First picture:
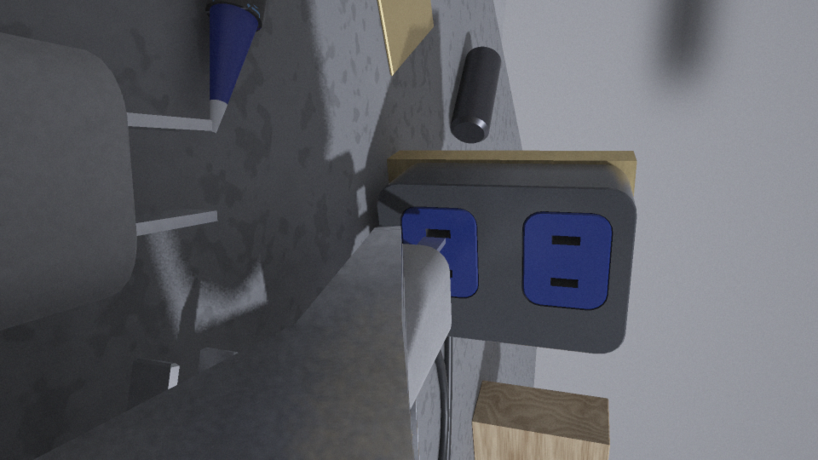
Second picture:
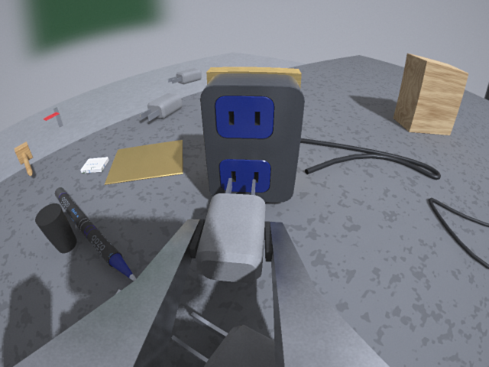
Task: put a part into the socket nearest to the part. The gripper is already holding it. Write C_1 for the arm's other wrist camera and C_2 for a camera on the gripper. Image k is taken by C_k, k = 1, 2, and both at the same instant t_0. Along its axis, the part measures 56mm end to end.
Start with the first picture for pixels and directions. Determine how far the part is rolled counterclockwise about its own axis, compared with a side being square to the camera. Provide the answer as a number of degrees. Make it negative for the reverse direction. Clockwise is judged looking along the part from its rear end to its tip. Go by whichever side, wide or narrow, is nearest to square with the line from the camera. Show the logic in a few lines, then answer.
Across its tip, its midline runs from (425, 259) to (446, 261)
Square to the camera, that would run from (426, 254) to (445, 267)
So it's rolled about 35° counterclockwise
Answer: 35
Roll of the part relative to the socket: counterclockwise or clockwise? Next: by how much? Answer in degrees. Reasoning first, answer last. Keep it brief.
Across its tip, its midline runs from (425, 259) to (446, 261)
Matched to the socket, that would run from (425, 259) to (446, 261)
So it's rolled about 0°
Answer: 0°
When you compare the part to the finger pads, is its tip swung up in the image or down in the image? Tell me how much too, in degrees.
3° down
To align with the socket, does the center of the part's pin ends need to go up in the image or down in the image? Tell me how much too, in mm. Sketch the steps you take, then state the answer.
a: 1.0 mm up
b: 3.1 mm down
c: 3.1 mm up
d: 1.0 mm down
Tip at (435, 260), socket at (439, 253)
Gap along the axis ≈ 6.9 mm
Pushed straight in, it lands at (442, 250)
Its miss has a component of 3.1 px up in the image
Scale that way ≈ 3.09 px/mm
Offset = 3.1 / 3.09 = 1.0 mm
Answer: d
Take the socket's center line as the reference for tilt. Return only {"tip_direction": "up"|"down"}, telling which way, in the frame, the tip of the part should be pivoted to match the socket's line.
{"tip_direction": "up"}
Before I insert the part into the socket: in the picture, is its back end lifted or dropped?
Lifted
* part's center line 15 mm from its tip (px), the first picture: (419, 283)
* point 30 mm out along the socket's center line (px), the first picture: (406, 303)
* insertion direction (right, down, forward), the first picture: [0.30, -0.36, 0.88]
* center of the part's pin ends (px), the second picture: (242, 183)
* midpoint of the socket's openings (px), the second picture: (244, 177)
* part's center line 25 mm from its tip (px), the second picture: (237, 216)
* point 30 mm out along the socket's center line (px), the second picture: (240, 214)
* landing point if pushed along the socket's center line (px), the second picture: (243, 175)
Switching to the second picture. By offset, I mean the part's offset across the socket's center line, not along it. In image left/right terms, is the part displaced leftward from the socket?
Yes
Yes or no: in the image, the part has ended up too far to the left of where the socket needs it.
Yes
